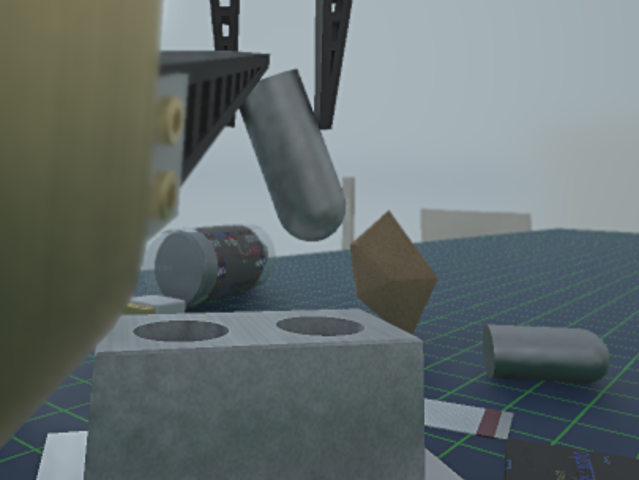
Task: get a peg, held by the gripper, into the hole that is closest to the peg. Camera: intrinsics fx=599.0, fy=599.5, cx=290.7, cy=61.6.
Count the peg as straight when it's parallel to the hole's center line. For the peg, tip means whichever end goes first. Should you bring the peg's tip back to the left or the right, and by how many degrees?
The left, 21.5°
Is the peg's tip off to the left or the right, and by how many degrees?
The right, 21.5°
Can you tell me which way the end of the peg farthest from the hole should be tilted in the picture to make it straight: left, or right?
Right
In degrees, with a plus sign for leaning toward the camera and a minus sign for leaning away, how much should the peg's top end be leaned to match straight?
-7.8°
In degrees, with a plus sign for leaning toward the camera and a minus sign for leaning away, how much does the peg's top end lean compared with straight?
+7.8°
